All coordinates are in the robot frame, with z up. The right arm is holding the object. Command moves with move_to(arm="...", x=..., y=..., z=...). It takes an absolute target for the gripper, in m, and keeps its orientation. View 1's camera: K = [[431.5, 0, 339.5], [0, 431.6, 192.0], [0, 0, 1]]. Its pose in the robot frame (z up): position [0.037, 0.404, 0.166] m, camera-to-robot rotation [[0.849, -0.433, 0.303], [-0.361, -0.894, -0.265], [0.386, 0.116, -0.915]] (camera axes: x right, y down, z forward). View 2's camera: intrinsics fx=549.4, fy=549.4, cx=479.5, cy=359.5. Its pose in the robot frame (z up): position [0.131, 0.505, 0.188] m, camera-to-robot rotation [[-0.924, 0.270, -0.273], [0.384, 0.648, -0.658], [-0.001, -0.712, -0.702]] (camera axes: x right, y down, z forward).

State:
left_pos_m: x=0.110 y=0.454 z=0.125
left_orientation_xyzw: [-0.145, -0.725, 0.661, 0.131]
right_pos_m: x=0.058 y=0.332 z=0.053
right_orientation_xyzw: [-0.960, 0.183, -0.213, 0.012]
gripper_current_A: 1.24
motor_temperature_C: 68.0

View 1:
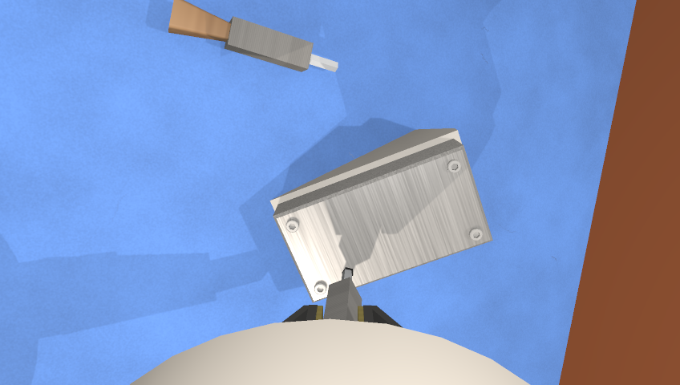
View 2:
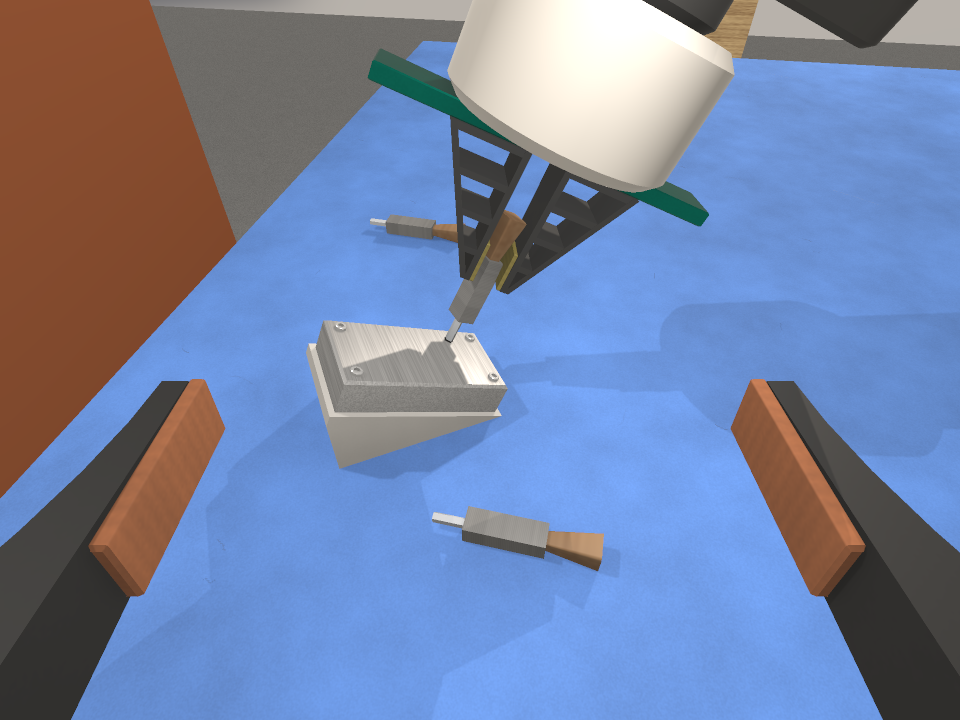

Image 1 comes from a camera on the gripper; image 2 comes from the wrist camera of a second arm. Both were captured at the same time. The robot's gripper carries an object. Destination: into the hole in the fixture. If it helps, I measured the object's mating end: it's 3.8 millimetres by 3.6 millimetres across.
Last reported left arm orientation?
[-0.145, -0.725, 0.661, 0.131]

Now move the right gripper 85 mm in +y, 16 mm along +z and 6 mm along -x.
move_to(arm="right", x=0.052, y=0.417, z=0.069)

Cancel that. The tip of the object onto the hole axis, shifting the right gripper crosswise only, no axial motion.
move_to(arm="right", x=0.058, y=0.332, z=0.053)
